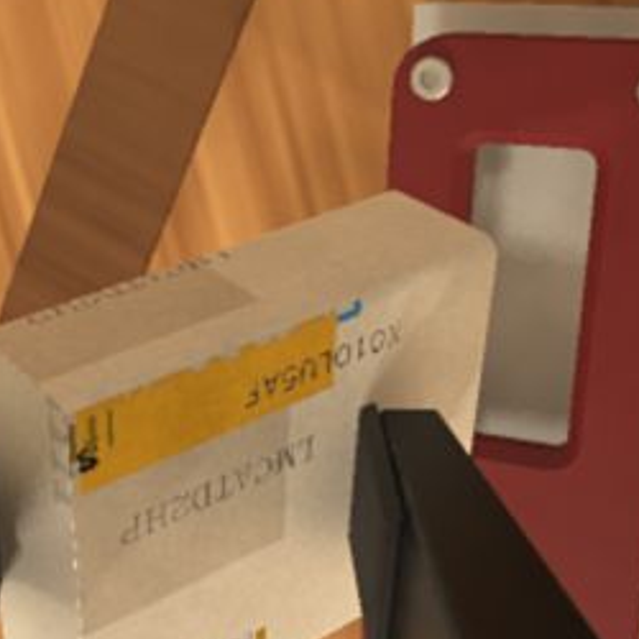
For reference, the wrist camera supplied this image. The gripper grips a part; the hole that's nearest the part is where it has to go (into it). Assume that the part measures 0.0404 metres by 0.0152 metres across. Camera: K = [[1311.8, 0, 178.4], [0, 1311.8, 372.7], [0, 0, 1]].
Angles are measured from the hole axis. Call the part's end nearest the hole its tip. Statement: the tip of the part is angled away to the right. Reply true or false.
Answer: true
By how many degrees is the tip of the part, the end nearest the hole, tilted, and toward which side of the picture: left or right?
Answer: 29° to the right
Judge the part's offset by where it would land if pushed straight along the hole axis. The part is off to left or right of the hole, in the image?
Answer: Left
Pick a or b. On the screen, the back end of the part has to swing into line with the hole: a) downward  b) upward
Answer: b
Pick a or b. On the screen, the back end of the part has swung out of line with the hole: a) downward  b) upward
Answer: a
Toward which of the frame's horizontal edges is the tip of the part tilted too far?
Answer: Toward the top edge
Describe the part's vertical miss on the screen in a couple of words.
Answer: Too far up
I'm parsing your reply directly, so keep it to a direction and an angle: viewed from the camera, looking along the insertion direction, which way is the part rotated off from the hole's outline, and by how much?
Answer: clockwise 8°
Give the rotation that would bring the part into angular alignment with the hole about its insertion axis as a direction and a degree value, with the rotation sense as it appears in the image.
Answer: anticlockwise 8 deg
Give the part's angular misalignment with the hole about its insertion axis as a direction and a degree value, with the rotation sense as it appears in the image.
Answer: clockwise 8 deg
